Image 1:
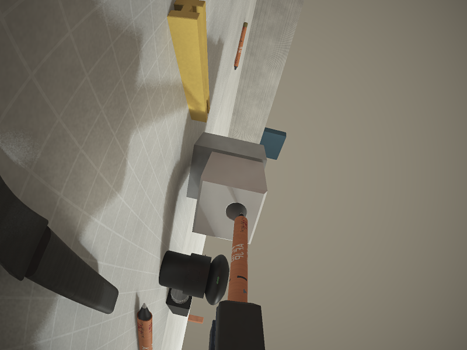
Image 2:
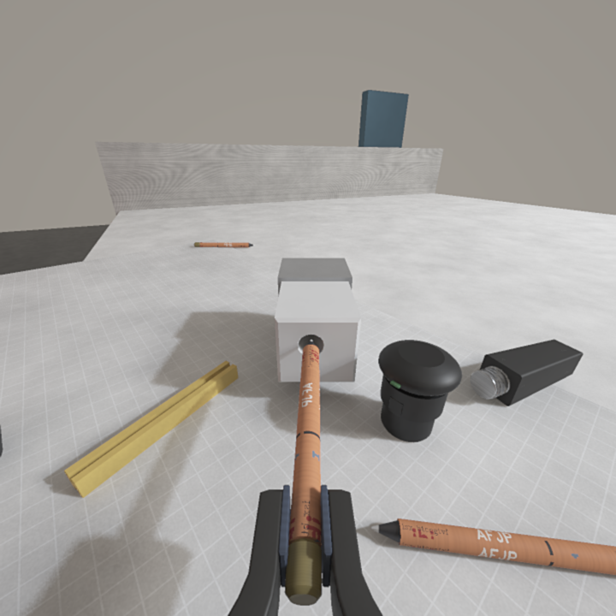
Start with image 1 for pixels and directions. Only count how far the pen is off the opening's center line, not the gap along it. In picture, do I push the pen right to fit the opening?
No
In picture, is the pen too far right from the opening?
Yes
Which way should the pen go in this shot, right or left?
It should go left.
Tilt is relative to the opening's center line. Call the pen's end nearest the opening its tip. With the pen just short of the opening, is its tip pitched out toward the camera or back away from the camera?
Back away from the camera
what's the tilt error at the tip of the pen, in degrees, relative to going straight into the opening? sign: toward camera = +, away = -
-2°
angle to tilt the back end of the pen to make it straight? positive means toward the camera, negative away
-2°
